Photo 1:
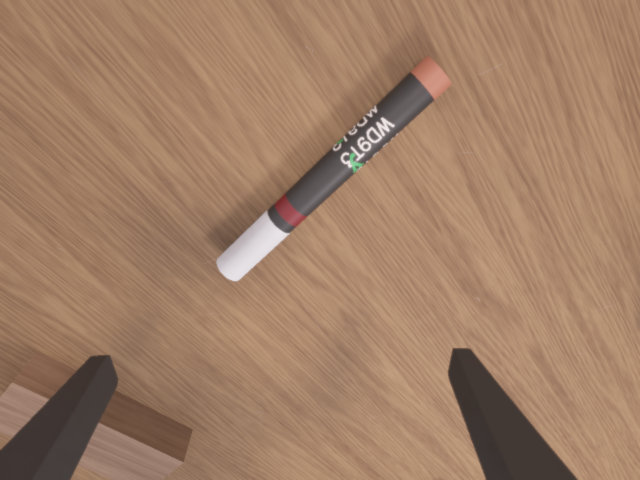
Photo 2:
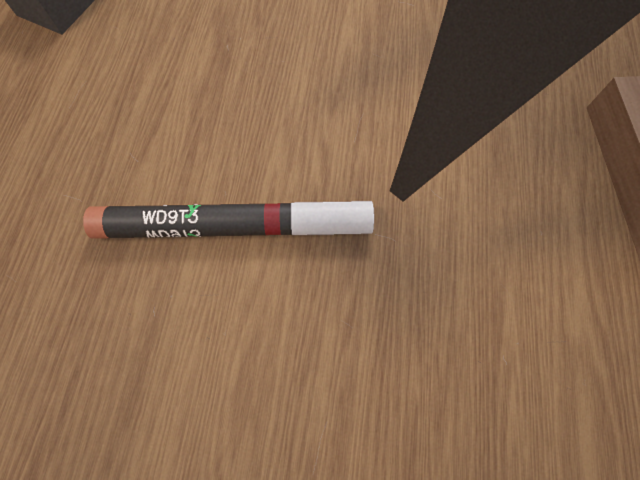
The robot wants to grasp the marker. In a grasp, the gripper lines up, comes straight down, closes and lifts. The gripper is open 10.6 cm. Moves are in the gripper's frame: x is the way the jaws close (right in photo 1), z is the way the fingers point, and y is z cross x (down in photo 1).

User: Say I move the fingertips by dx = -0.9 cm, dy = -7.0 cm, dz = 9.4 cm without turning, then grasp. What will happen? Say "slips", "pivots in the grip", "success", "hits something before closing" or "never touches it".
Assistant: hits something before closing
